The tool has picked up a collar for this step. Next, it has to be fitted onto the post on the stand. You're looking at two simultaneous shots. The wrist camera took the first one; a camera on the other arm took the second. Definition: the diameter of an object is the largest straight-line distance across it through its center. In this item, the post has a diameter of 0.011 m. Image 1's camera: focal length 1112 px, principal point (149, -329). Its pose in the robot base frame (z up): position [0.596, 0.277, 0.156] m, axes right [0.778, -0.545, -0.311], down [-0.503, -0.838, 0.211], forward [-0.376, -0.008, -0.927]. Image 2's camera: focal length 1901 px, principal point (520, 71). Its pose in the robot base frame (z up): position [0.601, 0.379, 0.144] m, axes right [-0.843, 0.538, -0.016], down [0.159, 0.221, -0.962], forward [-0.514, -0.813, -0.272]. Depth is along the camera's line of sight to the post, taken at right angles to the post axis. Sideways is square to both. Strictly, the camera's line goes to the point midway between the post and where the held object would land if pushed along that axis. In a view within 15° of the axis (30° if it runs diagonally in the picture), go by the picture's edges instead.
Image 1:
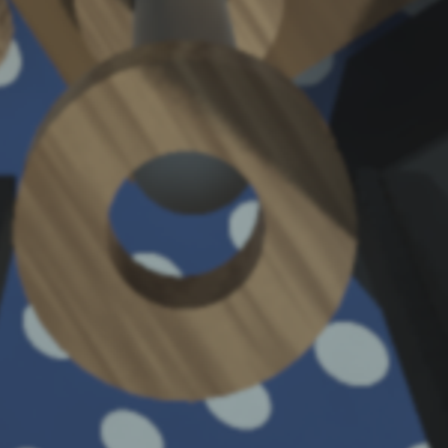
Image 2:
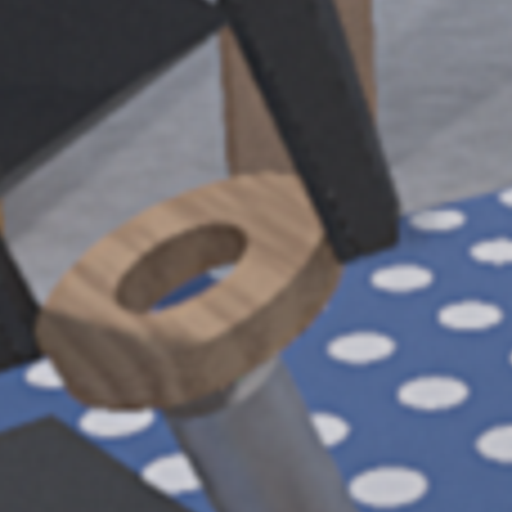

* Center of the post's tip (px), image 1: (193, 150)
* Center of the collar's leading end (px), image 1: (182, 200)
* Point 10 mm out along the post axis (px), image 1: (198, 208)
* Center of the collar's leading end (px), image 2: (204, 310)
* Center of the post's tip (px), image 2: (216, 374)
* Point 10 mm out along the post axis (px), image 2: (167, 280)
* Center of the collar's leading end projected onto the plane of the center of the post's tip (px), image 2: (229, 359)
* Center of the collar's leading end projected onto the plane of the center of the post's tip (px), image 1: (180, 169)

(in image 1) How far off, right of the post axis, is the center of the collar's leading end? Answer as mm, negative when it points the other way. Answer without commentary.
-1.1

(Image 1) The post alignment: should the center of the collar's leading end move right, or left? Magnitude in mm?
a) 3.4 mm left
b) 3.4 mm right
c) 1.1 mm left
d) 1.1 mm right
d

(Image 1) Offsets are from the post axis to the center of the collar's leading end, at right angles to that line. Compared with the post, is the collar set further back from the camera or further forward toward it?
Further back

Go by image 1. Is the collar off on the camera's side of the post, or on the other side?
the other side

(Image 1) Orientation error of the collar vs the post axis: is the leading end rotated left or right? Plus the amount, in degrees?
1 degree left

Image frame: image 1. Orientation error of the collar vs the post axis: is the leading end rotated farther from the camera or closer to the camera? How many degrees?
0 degrees
